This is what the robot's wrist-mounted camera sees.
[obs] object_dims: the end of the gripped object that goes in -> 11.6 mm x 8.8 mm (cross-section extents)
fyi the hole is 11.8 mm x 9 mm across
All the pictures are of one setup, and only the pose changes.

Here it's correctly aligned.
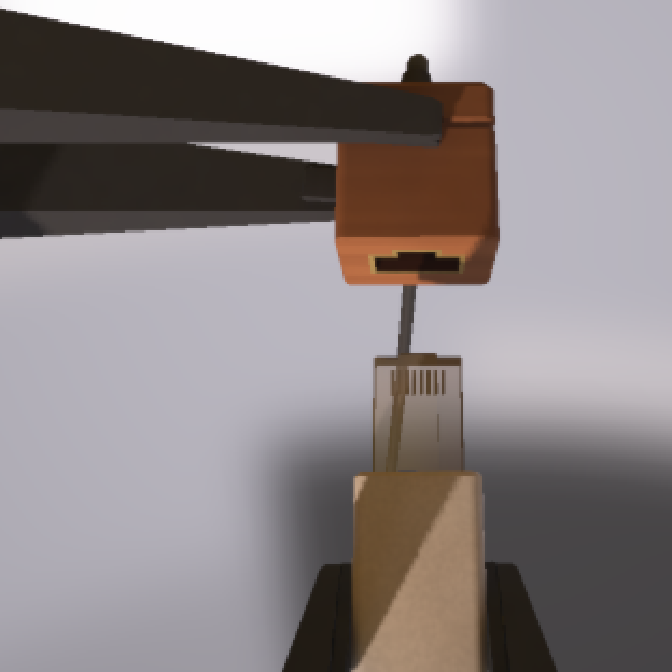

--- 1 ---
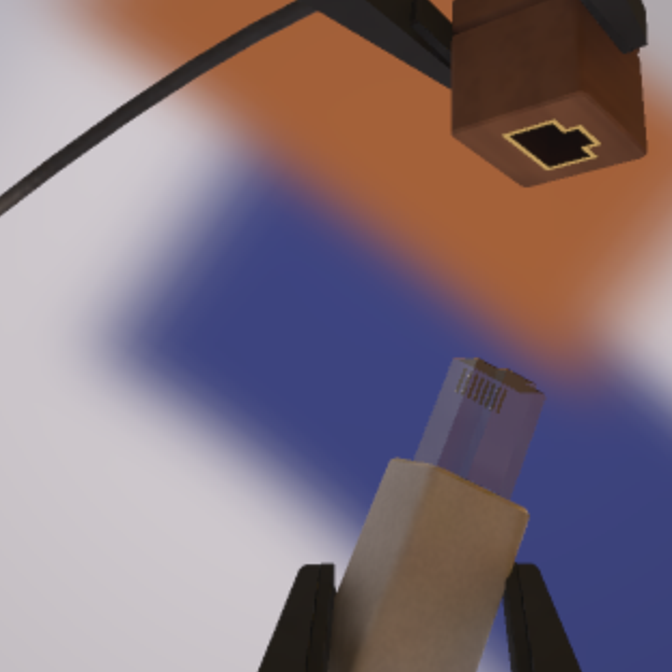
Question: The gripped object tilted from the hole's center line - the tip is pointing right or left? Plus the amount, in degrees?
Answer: 21° right
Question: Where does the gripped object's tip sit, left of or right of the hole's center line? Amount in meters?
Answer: 0.008 m left
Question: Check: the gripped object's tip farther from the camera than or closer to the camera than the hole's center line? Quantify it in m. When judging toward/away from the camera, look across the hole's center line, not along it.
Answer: 0.005 m farther
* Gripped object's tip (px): [499, 375]
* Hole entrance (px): [550, 146]
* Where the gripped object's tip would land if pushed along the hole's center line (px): [497, 162]

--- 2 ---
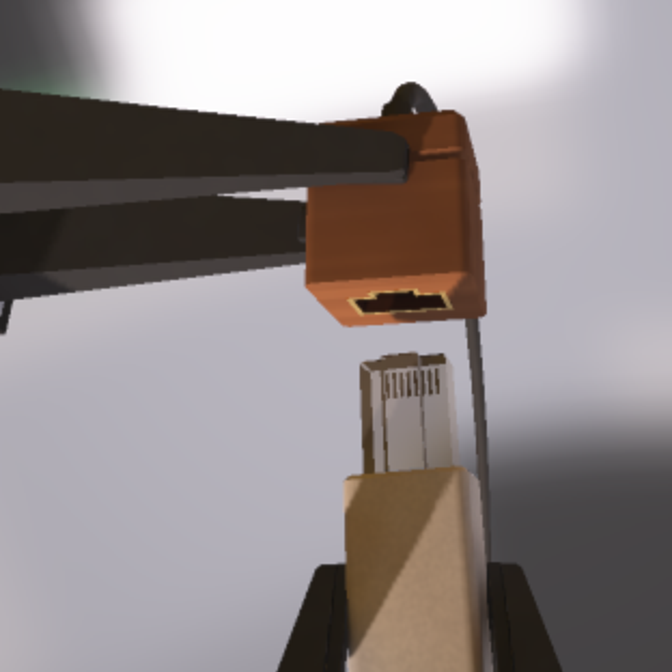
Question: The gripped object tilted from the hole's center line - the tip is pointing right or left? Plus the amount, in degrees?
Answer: 2° left
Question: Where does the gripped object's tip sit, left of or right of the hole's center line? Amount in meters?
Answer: 0.001 m right
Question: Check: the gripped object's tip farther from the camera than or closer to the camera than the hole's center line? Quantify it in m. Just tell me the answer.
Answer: 0.003 m farther
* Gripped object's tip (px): [406, 362]
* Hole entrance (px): [400, 303]
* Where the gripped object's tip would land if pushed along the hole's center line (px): [405, 309]

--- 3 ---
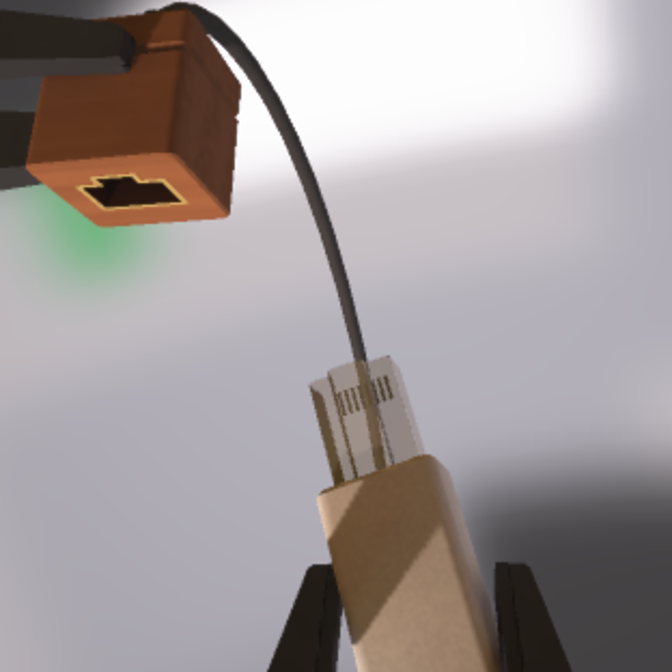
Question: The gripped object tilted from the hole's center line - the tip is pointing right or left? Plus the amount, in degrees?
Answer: 16° left
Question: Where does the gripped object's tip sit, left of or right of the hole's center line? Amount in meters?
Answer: 0.032 m right
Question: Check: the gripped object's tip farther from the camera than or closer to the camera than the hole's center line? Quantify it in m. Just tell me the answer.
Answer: 0.001 m farther
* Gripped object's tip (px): [354, 374]
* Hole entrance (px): [132, 194]
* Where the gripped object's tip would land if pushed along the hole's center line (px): [359, 217]

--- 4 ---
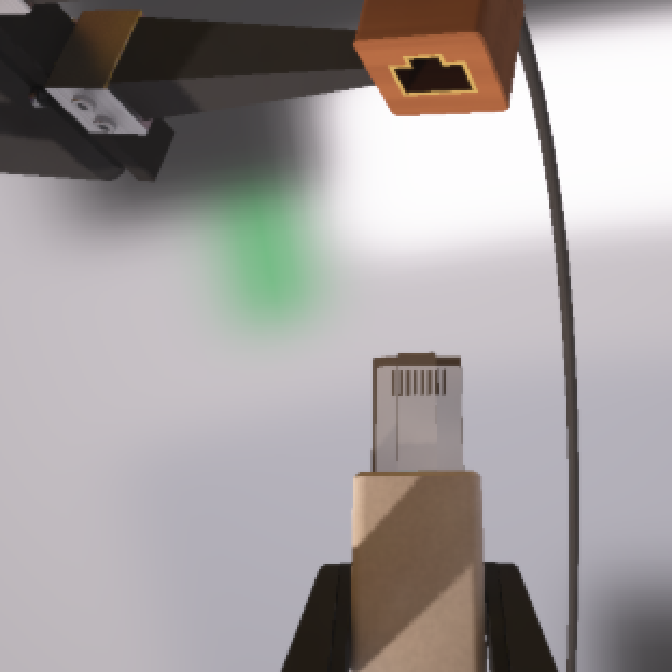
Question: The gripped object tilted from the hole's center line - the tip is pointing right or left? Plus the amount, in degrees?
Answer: 10° left
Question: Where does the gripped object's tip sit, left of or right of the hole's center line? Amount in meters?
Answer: 0.005 m right
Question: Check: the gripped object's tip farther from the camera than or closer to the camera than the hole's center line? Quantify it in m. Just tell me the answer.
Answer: 0.006 m closer
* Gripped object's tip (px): [417, 361]
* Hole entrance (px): [433, 79]
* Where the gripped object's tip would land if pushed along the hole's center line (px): [469, 64]

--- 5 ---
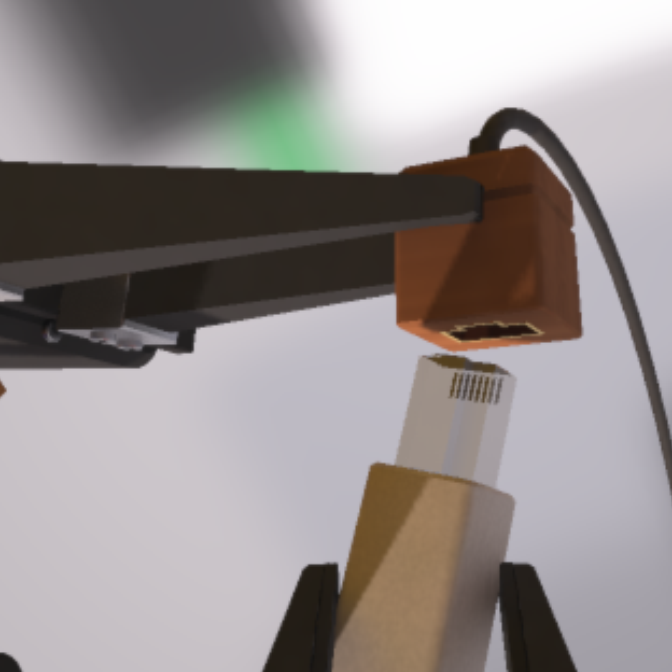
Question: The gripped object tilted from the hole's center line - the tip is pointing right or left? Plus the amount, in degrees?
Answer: 14° right
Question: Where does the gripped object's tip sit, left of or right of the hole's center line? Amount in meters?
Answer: 0.003 m left
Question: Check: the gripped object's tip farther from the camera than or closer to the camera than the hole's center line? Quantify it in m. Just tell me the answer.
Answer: 0.008 m closer
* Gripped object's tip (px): [468, 365]
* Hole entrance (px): [492, 332]
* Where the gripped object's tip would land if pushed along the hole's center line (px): [466, 321]

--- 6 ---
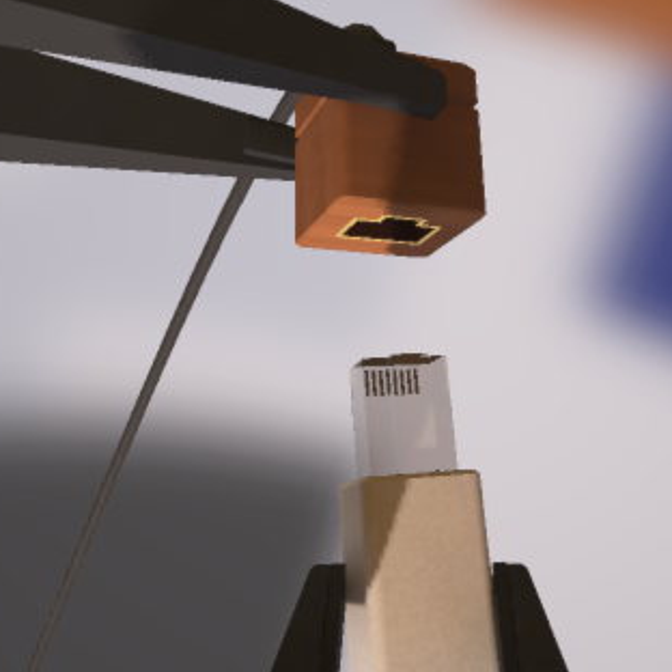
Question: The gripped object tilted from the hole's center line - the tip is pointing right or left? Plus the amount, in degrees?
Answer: 3° left
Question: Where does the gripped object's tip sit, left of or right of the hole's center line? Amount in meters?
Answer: 0.001 m right
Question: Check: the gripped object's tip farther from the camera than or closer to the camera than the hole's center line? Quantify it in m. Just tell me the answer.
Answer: 0.001 m closer
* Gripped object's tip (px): [397, 361]
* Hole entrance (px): [388, 231]
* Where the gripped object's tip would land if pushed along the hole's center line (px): [392, 228]

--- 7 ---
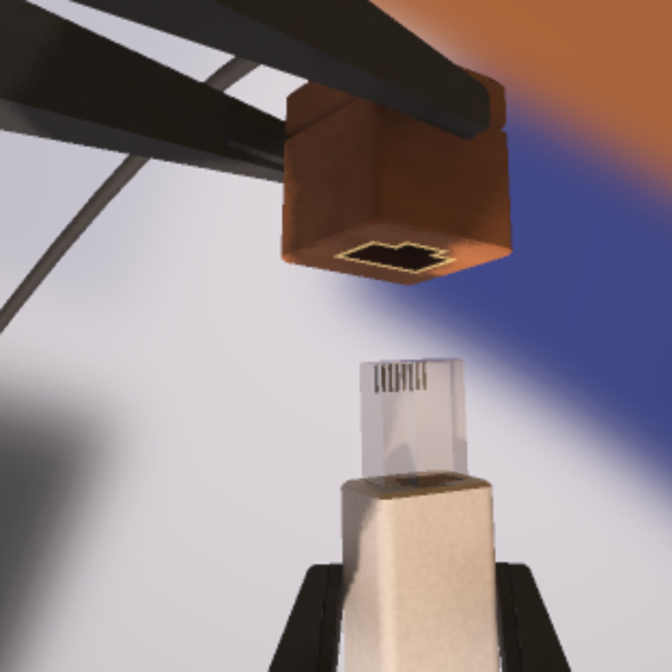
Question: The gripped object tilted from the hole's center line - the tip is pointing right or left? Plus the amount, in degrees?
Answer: 1° left
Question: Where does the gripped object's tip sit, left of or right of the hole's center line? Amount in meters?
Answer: 0.002 m right
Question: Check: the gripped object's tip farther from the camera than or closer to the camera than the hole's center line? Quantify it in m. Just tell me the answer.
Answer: 0.007 m farther
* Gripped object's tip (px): [411, 360]
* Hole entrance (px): [395, 257]
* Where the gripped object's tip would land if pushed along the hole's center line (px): [410, 272]
